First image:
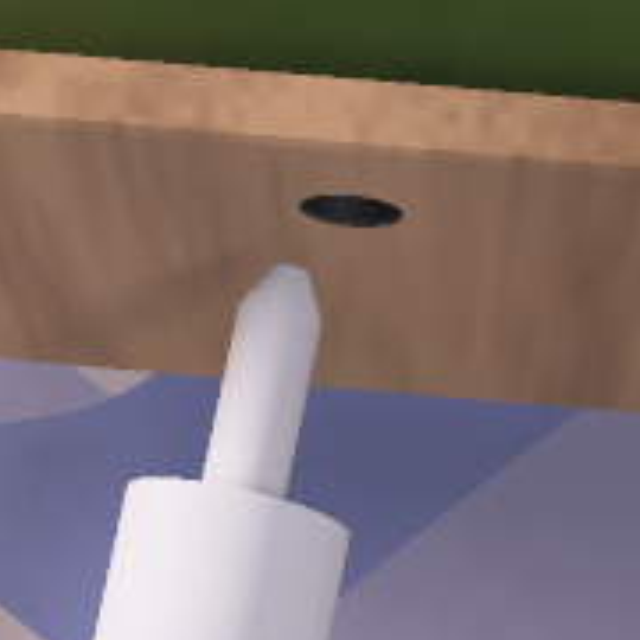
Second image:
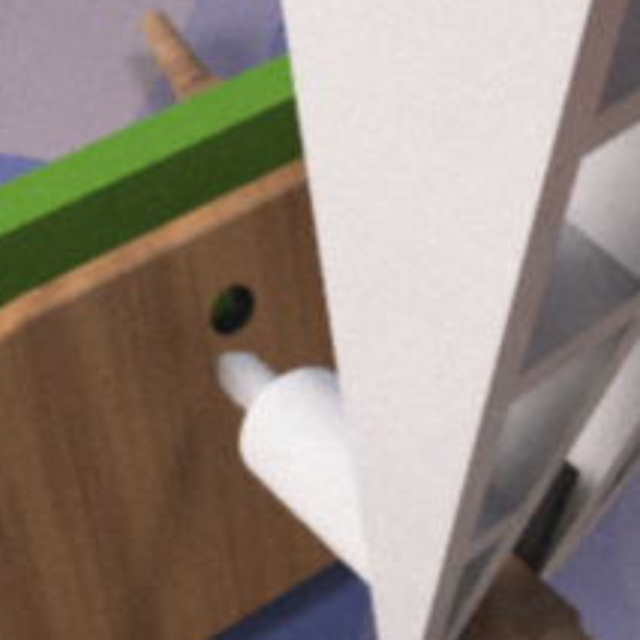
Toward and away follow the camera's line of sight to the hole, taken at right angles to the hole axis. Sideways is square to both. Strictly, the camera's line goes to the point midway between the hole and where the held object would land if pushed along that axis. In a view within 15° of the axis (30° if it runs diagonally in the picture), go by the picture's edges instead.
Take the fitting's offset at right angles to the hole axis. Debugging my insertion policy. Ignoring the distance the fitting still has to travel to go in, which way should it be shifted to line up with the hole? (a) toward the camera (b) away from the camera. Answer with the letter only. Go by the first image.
a
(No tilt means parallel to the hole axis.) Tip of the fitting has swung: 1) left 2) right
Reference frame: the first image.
2
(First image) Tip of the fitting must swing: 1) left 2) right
1
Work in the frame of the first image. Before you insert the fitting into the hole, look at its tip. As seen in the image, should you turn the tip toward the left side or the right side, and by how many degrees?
The left side, 7 degrees
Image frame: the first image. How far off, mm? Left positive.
3 mm
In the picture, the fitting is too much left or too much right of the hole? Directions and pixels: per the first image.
Too much left
